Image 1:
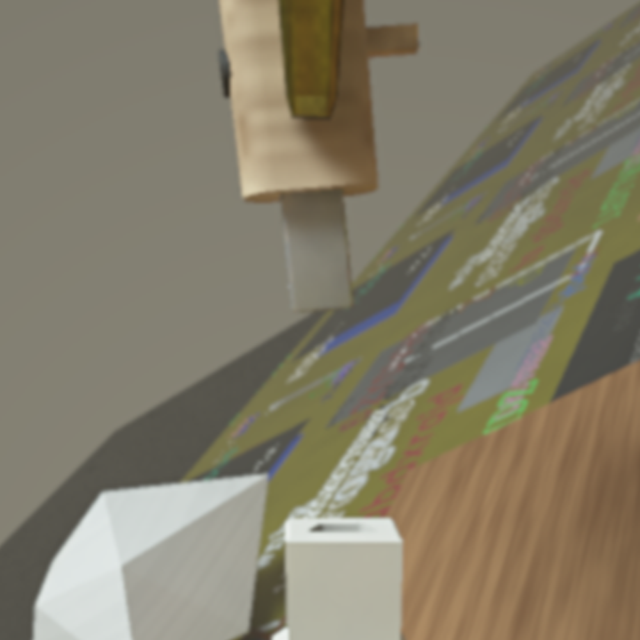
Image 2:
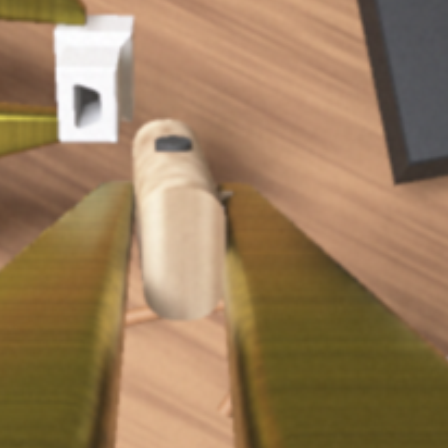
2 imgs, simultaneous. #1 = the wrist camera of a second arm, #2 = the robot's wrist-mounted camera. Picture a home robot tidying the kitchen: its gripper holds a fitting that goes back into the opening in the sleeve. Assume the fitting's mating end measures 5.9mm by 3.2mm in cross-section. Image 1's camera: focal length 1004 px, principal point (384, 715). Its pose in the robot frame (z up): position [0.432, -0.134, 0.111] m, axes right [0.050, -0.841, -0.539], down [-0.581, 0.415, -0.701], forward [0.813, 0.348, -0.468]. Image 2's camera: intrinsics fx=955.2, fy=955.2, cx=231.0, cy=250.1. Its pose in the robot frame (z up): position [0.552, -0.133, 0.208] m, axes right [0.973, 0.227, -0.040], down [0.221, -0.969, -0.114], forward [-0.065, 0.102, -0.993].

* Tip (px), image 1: (322, 310)
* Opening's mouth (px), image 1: (342, 527)
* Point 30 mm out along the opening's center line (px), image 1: (342, 168)
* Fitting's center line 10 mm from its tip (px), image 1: (311, 195)
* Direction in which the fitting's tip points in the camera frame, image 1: [0.09, 0.94, 0.34]
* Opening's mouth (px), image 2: (87, 106)
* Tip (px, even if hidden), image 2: (161, 150)
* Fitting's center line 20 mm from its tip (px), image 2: (173, 206)
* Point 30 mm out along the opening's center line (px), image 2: (64, 199)
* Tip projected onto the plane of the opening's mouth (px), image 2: (163, 98)
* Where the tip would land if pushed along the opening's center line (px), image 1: (324, 504)
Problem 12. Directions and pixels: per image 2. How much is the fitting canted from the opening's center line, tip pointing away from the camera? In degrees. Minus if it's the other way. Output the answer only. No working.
6
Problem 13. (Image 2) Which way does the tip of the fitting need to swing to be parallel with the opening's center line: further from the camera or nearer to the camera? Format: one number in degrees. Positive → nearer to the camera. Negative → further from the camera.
6
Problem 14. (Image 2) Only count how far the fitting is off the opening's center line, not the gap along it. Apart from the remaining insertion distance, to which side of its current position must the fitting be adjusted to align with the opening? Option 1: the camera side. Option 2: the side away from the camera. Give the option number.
2
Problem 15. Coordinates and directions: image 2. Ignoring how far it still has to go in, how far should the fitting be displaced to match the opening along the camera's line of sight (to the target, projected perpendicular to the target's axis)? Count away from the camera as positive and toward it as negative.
+3.0 mm
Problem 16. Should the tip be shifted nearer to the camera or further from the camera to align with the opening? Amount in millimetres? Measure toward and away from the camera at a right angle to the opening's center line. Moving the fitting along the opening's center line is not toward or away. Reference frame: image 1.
10.3 mm nearer
